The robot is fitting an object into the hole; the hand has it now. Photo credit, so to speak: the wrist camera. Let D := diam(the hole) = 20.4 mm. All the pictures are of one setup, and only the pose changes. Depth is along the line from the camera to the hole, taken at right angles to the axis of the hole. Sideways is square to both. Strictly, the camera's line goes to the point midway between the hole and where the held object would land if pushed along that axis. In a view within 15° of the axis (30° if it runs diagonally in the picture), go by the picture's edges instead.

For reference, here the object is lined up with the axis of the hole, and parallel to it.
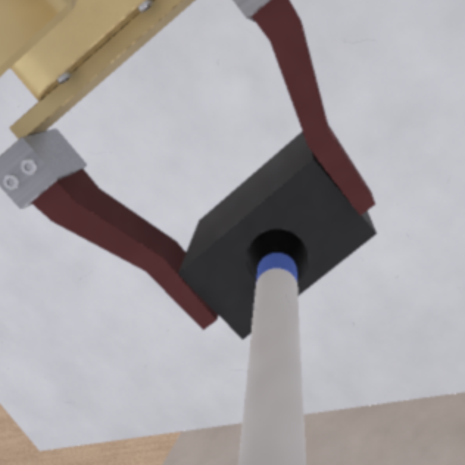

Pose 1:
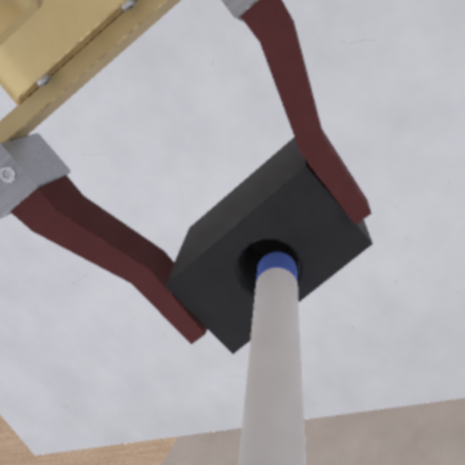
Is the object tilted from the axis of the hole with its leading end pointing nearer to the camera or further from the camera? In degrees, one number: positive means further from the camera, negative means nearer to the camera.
-0.1
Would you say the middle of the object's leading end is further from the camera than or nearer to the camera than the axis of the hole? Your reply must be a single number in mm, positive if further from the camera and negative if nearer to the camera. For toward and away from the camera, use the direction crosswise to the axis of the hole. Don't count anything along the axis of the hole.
0

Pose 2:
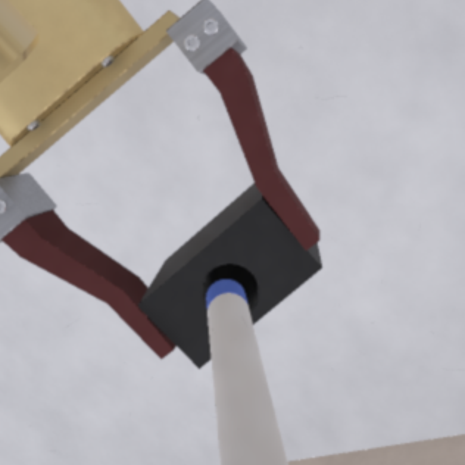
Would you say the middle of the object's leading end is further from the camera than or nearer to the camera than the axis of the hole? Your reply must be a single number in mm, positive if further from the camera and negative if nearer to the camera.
-6

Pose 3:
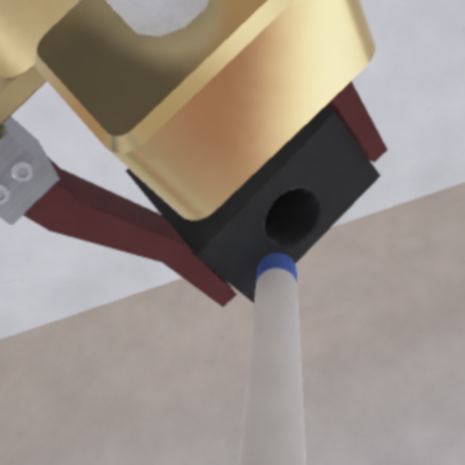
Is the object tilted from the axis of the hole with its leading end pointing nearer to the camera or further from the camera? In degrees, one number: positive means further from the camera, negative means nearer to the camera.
+30.4

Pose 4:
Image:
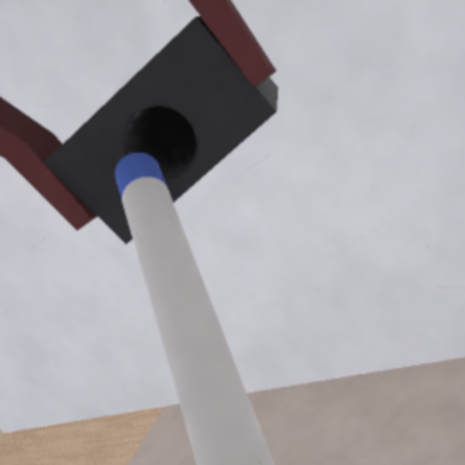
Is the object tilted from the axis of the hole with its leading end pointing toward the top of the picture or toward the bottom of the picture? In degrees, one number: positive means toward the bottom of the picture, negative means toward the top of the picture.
-16.5
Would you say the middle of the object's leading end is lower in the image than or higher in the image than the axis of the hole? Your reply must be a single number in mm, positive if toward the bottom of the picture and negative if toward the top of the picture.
+8

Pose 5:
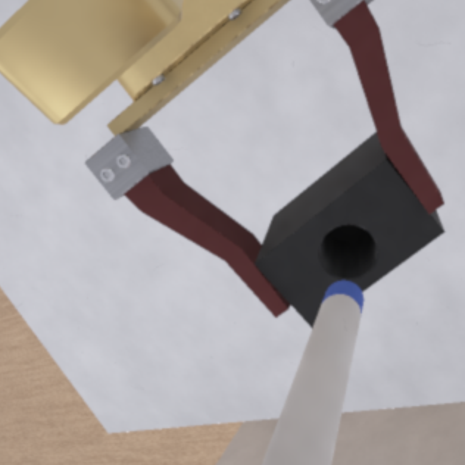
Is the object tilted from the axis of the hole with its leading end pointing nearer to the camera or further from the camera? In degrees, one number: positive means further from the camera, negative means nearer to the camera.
+4.2
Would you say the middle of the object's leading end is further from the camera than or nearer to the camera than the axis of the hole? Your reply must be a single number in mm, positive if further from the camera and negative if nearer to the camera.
+6

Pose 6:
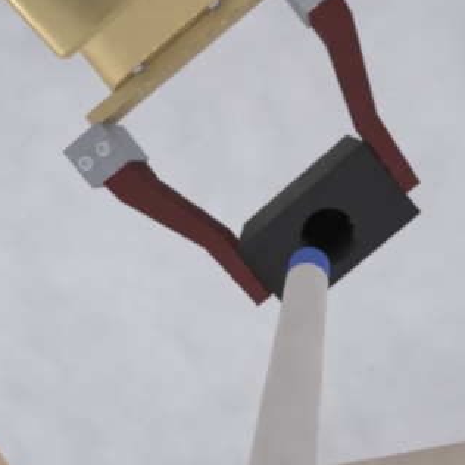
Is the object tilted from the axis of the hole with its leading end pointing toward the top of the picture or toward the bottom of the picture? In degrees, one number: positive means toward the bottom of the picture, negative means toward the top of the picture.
-8.5
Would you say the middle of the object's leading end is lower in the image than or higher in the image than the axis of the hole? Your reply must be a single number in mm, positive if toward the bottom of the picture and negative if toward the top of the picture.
+4

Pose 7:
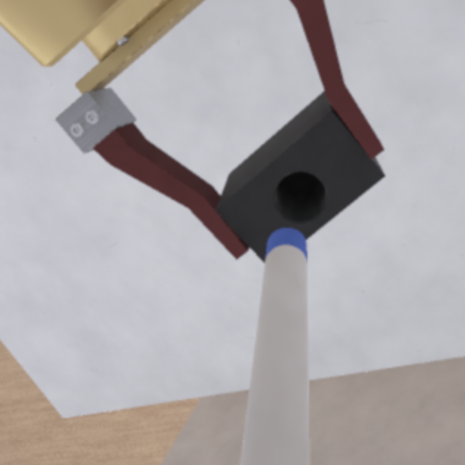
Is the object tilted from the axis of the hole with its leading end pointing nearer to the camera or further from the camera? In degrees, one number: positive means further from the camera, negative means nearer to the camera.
-3.5
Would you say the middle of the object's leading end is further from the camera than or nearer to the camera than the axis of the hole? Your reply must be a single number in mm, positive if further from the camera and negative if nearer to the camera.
-1
